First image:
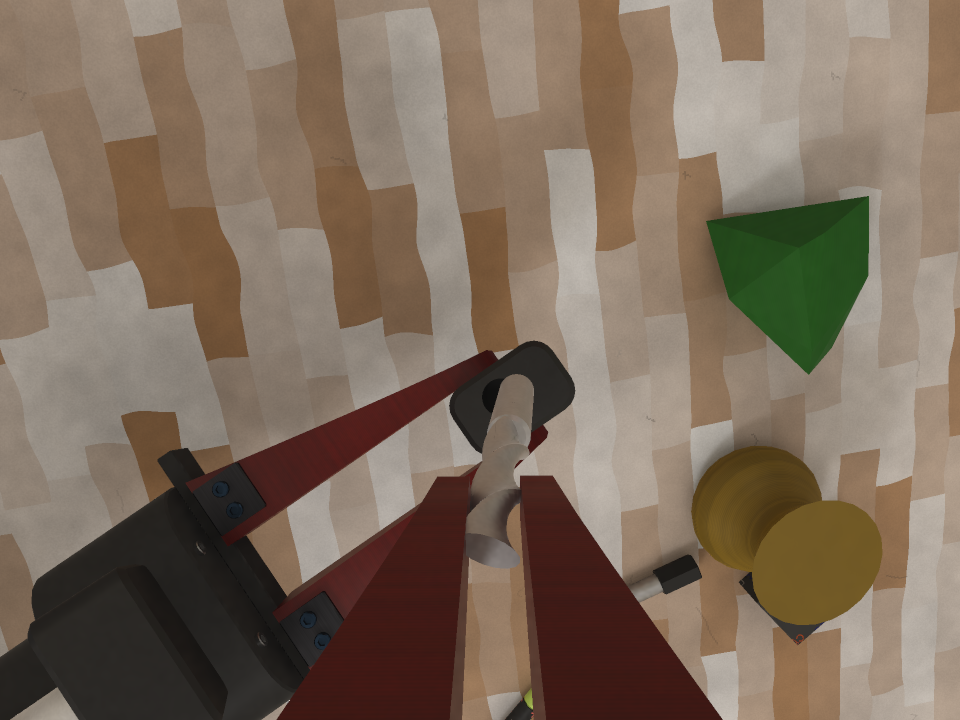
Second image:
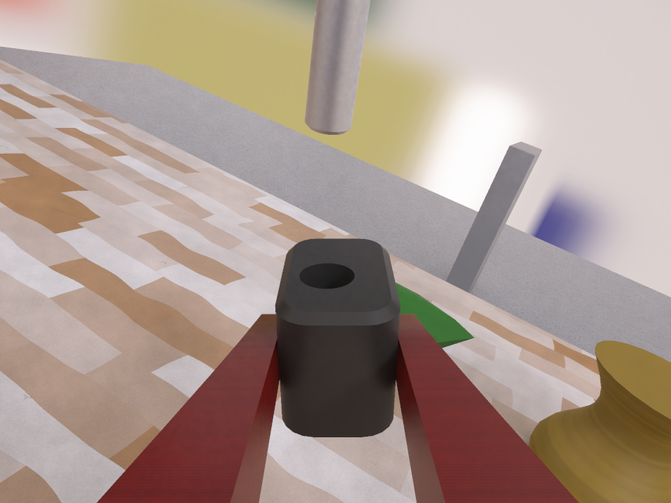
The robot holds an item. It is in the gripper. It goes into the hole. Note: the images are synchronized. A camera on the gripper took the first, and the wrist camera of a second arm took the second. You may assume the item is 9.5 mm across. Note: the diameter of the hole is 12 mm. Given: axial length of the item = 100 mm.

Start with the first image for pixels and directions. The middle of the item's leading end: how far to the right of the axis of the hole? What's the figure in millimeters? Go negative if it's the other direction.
5.5
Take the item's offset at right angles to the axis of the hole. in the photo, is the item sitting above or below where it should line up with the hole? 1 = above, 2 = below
1
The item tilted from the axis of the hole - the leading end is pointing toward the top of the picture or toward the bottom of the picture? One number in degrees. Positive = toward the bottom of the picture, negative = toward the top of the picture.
-10
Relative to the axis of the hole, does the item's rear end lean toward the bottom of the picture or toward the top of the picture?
down
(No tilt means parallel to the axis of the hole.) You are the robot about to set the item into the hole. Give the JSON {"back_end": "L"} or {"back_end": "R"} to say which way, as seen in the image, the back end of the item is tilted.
{"back_end": "L"}
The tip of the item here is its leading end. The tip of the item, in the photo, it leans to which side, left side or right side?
right
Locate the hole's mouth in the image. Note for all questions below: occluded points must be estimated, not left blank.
(500, 397)
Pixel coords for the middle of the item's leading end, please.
(516, 390)
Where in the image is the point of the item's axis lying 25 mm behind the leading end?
(512, 413)
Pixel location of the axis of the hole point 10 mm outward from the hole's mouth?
(499, 398)
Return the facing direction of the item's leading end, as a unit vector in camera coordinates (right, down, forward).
[0.09, -0.18, 0.98]
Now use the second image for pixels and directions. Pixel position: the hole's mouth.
(327, 275)
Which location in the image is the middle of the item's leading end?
(327, 128)
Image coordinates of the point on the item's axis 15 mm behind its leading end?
(337, 50)
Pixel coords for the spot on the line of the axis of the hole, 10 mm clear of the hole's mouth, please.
(326, 232)
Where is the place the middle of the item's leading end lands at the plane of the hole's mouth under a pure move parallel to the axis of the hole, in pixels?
(328, 262)
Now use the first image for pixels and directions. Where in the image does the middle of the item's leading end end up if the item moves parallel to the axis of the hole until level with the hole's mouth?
(518, 386)
